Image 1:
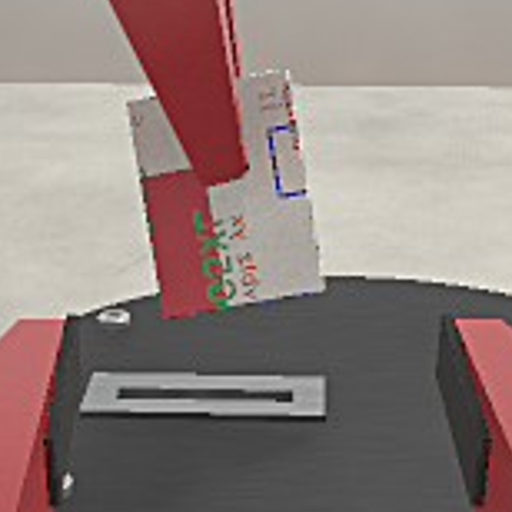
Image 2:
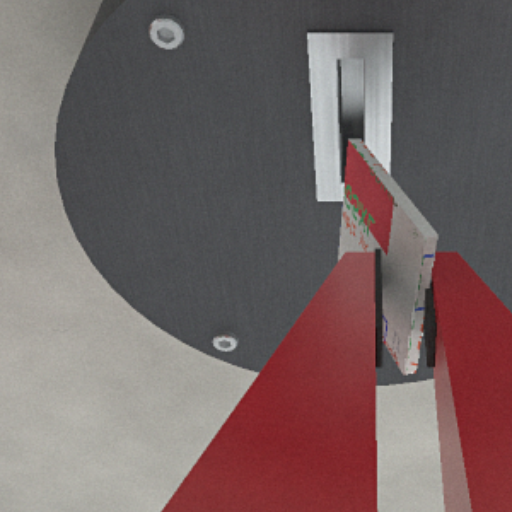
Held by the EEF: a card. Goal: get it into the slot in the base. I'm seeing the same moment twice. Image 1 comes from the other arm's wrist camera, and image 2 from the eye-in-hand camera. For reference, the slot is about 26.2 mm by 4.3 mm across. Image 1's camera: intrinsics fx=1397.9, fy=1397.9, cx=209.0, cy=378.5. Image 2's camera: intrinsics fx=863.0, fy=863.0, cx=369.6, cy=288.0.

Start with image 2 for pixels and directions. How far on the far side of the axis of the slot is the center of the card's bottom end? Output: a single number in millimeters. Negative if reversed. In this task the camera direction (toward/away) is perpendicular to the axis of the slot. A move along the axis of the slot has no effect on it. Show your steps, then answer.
Image 2: leading end at (348, 203), slot at (351, 124)
Image 1: leading end at (244, 305), slot at (204, 393)
Let g be the gap along the axis, d the offset away from image 2's camera, and s the offset to the right in image 2
s ≈ -0.3 mm
In image 2 it looks 13.2 mm out along the axis: 0.59 g + 0.81 d = 13.2
In image 1 it looks 12.7 mm out along the axis: 0.91 g - 0.05 d + 0.4 s = 12.7
Solving: g = 14.4 mm, d = 5.8 mm
So: 5.8

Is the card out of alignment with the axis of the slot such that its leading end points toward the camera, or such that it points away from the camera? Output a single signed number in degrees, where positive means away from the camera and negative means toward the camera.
12

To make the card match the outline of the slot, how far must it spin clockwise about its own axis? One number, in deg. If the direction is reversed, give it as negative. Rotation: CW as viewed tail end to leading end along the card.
-8

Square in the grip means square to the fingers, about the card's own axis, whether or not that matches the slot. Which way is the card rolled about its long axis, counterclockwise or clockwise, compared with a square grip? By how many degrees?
Clockwise, 6 deg

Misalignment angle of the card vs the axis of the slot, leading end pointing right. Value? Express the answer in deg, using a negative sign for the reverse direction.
-19
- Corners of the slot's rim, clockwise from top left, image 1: (119, 385), (292, 389), (292, 401), (116, 397)
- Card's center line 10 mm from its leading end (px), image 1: (232, 237)
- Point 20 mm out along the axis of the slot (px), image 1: (203, 266)
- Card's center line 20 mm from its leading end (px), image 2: (390, 264)
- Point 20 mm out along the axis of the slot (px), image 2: (350, 198)
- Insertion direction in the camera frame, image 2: [0.00, -0.73, 0.69]
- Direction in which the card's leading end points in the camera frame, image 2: [-0.34, -0.54, 0.77]
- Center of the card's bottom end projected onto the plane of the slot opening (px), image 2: (349, 151)
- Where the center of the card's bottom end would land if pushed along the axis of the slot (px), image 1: (244, 395)
